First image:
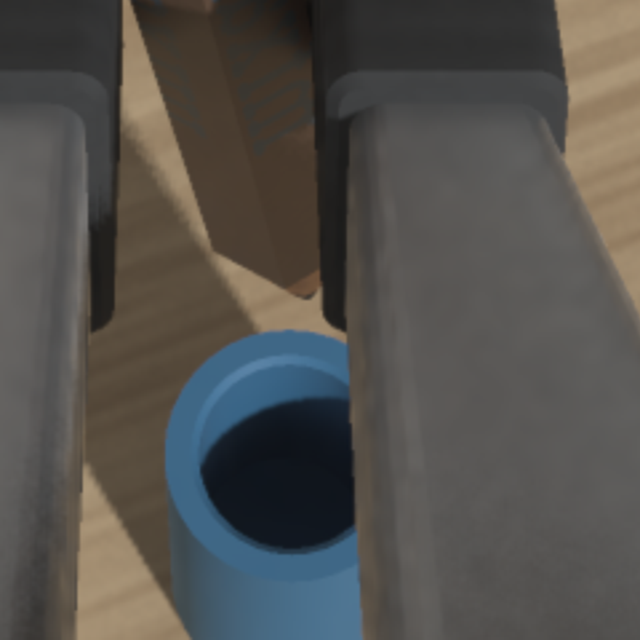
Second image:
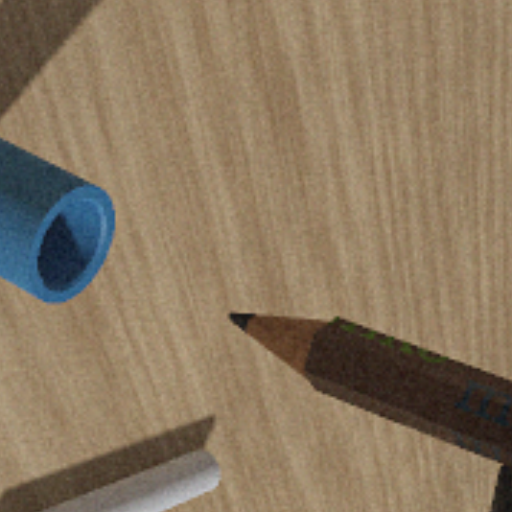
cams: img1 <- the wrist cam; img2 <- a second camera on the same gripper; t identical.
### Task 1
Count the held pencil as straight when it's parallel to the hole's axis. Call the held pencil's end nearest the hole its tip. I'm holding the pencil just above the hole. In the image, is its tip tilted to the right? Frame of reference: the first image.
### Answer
Yes

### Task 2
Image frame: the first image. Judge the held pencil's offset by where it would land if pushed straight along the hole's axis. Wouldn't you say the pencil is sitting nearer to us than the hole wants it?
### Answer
No
